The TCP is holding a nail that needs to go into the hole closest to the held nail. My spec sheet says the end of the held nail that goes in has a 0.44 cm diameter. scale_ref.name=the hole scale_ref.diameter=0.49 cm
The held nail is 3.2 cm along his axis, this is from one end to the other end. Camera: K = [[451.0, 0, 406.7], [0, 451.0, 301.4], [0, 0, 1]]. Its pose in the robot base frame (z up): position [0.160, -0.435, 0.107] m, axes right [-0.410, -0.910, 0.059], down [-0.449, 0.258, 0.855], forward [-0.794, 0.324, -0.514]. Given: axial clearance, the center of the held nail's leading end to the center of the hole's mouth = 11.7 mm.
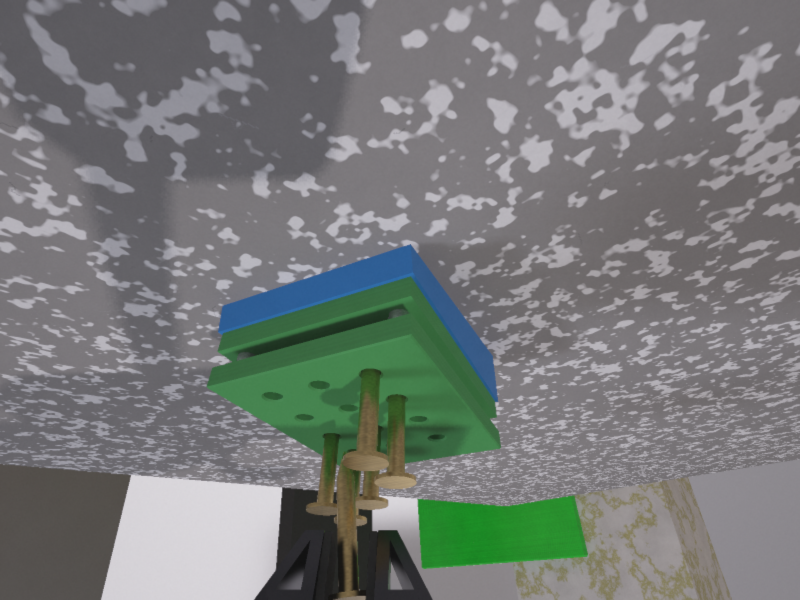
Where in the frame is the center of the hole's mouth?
(349, 409)
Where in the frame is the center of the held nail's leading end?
(344, 451)
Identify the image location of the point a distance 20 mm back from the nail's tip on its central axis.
(347, 538)
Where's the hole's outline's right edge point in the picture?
(358, 409)
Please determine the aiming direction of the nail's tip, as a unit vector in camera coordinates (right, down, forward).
[-0.11, -0.78, 0.62]
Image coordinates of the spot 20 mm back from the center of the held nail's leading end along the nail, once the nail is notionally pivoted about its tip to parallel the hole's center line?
(337, 539)
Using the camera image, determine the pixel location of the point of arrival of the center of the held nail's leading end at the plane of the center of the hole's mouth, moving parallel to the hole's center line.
(348, 409)
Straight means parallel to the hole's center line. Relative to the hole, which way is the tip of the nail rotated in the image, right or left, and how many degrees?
Left, 7 degrees
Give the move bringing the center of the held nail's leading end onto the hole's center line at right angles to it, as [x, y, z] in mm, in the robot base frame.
[-0.1, -0.1, 0.0]
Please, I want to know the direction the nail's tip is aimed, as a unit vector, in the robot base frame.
[-0.10, 0.10, -0.99]
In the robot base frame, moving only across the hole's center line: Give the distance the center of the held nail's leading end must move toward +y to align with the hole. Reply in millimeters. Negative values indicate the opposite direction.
-0.1
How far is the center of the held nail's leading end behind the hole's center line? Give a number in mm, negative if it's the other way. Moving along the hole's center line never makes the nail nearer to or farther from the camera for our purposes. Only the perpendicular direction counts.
0.0
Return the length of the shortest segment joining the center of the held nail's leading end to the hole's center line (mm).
0.2
